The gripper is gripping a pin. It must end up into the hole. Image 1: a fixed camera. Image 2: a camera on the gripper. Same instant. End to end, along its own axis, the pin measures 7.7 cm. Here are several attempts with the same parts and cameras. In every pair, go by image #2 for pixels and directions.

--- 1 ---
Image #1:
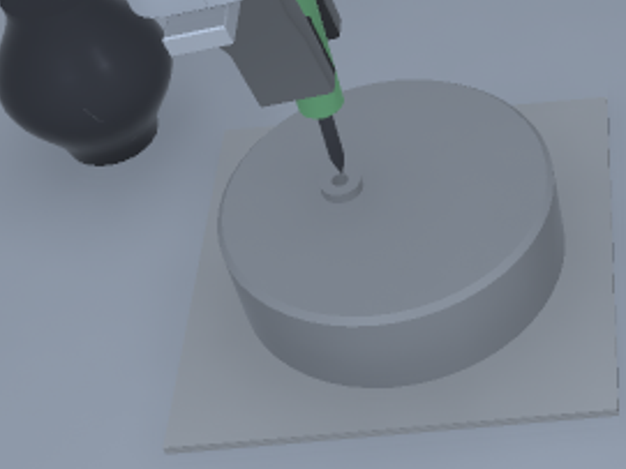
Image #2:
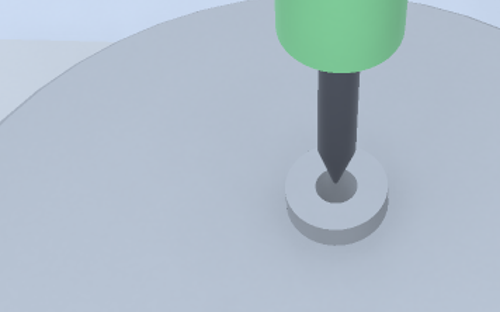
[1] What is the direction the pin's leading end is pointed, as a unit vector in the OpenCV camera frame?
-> [-0.03, 0.68, 0.73]

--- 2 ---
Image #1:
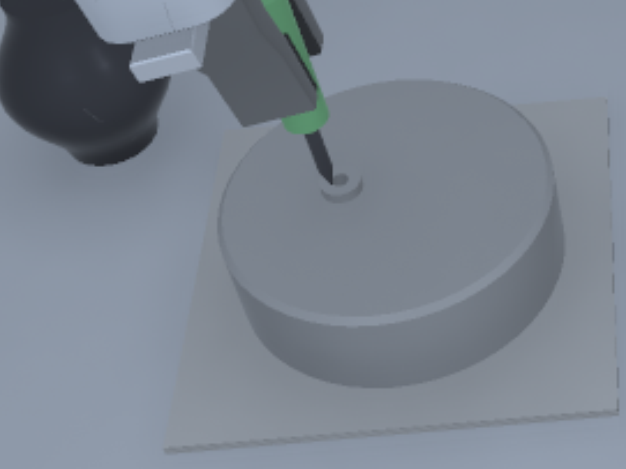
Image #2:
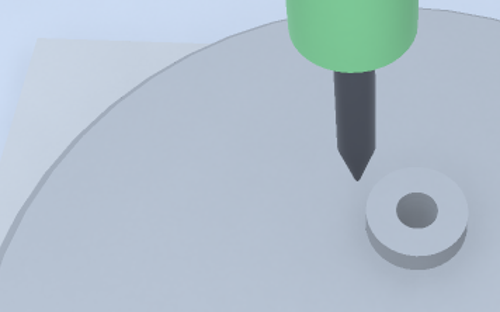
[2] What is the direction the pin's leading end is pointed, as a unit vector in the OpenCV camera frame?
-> [0.02, 0.67, 0.74]

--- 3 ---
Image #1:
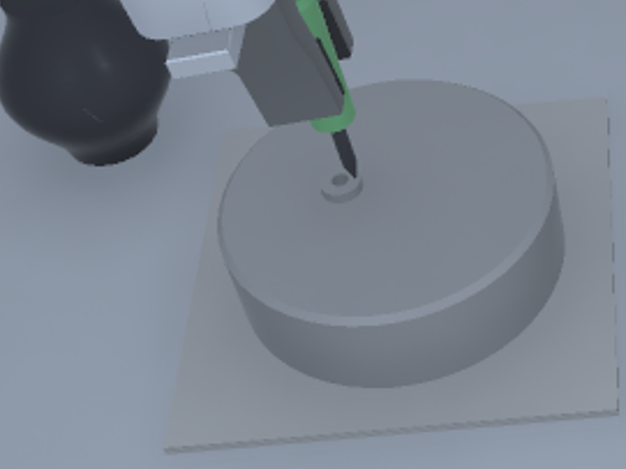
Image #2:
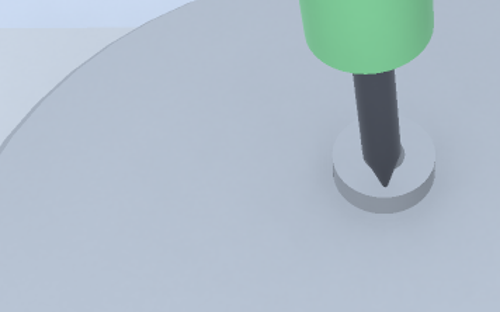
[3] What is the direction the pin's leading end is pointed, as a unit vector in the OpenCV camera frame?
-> [0.08, 0.69, 0.72]
